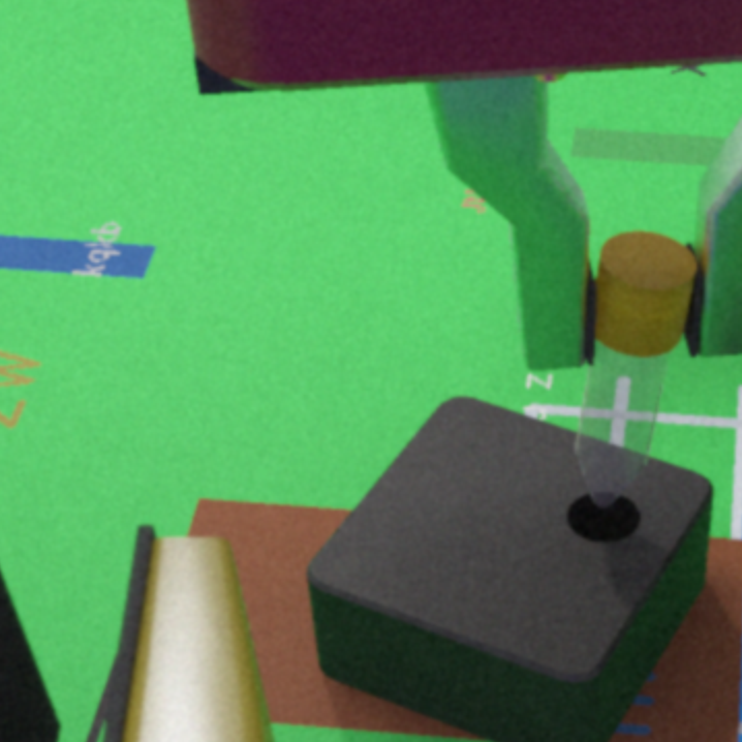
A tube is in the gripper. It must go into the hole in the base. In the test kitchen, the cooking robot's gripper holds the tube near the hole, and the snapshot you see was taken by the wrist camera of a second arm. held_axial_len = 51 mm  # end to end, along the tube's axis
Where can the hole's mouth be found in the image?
[603, 516]
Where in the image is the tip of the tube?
[602, 501]
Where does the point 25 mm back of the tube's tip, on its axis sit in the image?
[623, 389]
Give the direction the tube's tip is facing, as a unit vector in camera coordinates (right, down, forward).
[-0.13, 0.65, 0.75]
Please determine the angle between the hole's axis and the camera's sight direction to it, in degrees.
46.5
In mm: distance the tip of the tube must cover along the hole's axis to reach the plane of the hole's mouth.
2.7 mm
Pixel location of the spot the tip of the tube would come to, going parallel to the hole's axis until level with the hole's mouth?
[601, 512]
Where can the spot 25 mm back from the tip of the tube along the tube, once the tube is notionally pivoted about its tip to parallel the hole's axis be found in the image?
[606, 390]
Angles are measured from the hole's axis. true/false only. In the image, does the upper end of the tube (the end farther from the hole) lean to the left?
false
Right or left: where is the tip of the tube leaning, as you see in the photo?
left
